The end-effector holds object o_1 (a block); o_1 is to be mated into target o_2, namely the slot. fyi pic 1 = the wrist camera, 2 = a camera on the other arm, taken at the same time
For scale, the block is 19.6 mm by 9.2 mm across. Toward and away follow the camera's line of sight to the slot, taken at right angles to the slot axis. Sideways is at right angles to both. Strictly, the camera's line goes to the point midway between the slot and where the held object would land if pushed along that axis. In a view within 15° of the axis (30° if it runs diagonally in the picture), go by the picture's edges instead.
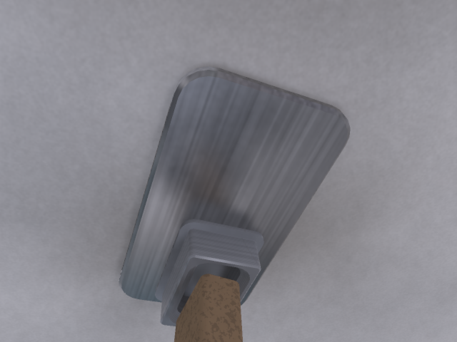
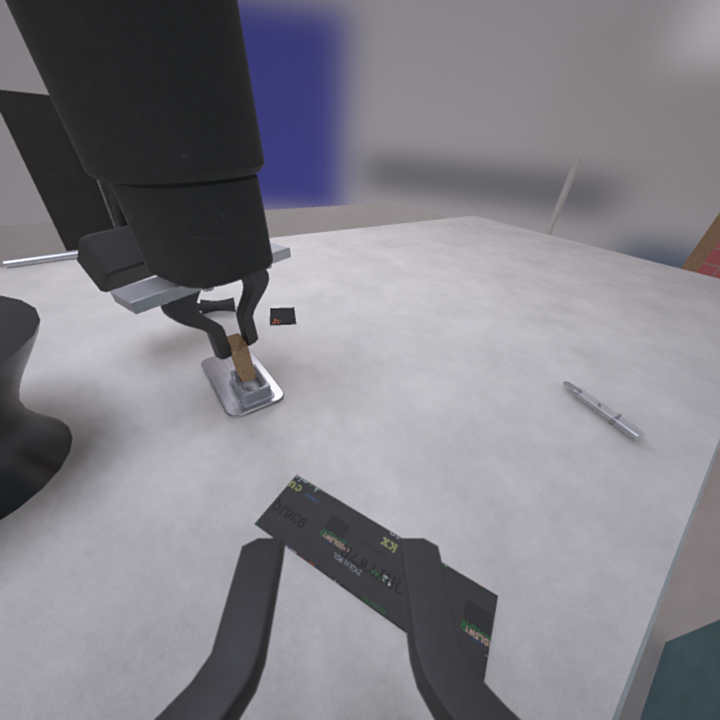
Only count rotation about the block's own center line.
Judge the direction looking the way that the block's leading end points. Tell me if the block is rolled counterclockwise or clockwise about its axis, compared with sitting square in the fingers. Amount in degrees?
20° clockwise
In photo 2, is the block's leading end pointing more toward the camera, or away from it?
away
